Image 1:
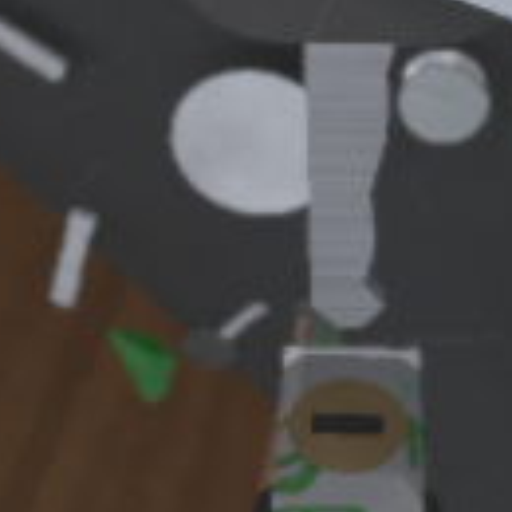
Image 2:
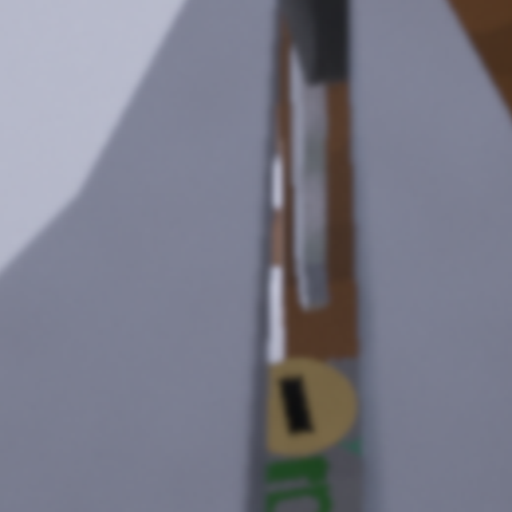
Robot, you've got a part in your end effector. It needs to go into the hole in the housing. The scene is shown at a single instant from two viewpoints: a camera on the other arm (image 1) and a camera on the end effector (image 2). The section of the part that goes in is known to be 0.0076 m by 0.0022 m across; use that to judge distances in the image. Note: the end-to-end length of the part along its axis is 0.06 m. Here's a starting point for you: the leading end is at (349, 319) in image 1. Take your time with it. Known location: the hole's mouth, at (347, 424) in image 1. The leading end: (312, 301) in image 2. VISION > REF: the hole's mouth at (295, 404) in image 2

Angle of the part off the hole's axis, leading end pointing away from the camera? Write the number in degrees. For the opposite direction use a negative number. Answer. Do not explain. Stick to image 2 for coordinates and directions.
0
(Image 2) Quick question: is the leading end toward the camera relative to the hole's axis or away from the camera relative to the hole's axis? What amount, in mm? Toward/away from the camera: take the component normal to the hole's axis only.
0 mm
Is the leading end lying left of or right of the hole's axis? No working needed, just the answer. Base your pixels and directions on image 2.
right
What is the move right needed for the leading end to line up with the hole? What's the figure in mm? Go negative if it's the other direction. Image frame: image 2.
-2
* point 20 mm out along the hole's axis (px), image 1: (349, 296)
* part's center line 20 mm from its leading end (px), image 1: (352, 159)
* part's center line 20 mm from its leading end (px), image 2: (310, 147)
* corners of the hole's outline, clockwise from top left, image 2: (277, 378), (302, 374), (314, 432), (288, 436)
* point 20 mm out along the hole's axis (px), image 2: (291, 264)
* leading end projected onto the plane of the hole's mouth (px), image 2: (314, 402)
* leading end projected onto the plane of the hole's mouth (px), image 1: (347, 409)
